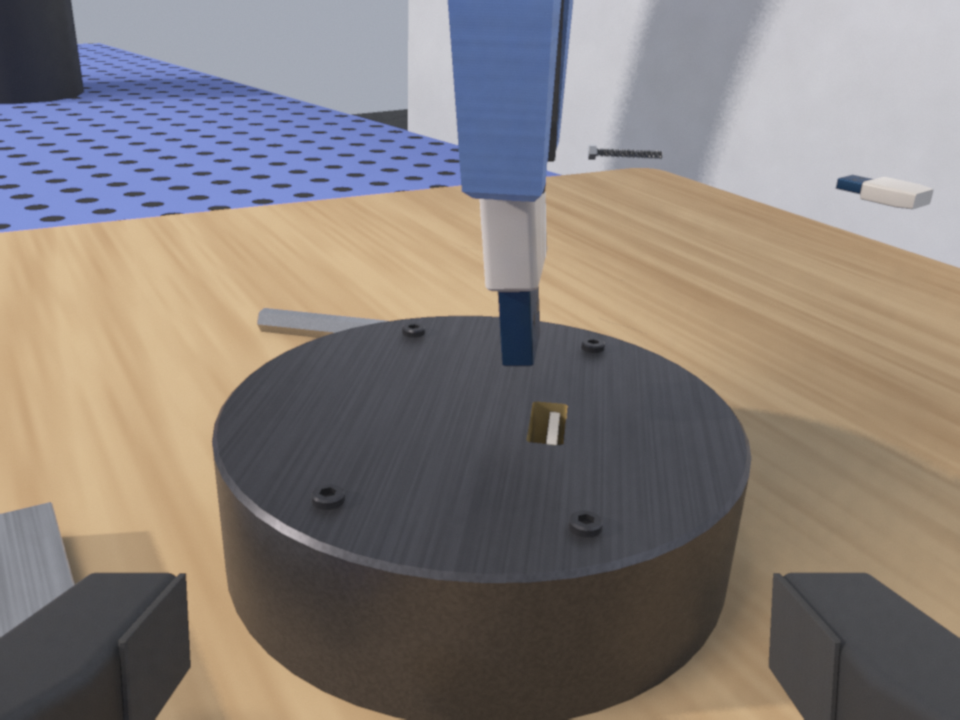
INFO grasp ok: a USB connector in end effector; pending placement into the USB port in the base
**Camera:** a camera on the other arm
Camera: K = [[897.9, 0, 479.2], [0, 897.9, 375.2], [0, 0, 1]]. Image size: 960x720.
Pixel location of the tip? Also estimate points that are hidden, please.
(522, 349)

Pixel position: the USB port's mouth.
(547, 422)

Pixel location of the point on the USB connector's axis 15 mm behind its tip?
(517, 250)

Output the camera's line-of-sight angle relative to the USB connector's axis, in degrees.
66

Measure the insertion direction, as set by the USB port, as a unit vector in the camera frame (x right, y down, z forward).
[-0.04, 0.90, 0.43]

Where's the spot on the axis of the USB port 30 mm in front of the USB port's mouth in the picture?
(563, 222)

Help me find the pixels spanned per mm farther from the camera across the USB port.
3.3

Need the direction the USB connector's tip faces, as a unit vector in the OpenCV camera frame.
[0.07, 0.90, 0.43]

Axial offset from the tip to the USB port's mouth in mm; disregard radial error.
9.7 mm

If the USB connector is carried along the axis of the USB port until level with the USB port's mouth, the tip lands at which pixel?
(518, 408)

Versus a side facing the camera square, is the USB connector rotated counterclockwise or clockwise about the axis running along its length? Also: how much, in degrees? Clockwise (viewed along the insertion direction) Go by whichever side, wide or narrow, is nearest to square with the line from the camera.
7 degrees clockwise

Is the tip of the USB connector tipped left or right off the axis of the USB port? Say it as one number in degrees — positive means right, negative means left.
6

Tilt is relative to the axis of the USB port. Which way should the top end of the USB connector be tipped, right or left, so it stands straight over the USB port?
It should be tipped right.

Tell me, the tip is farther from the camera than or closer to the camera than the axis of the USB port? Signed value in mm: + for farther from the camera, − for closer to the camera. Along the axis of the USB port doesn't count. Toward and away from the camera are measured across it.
3.6

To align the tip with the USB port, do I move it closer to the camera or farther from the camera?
closer
